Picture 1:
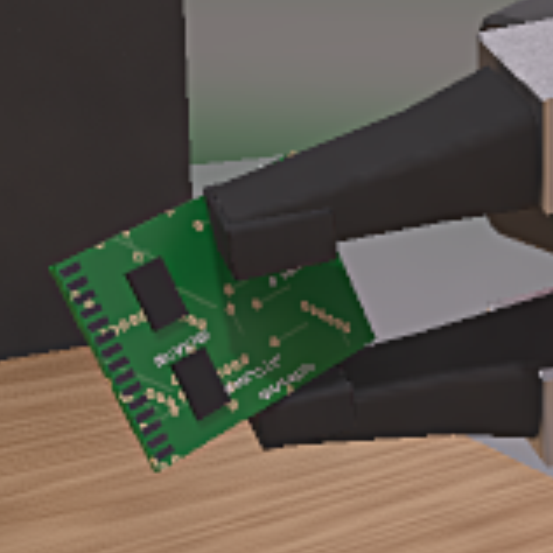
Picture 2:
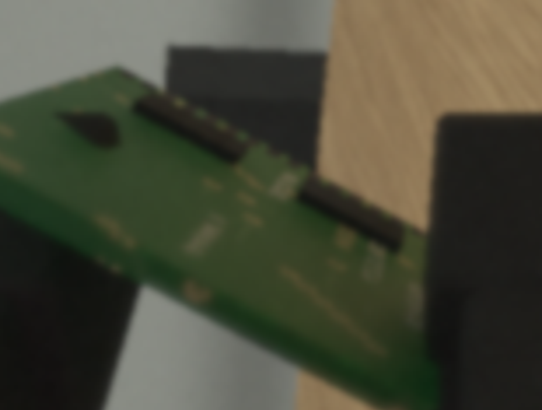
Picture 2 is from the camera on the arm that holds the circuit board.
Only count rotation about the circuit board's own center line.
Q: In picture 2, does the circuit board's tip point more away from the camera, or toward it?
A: away

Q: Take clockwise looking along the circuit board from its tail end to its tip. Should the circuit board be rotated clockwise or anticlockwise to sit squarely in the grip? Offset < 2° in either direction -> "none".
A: anticlockwise

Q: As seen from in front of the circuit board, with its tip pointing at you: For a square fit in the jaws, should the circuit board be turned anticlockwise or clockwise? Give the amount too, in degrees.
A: clockwise, 29°
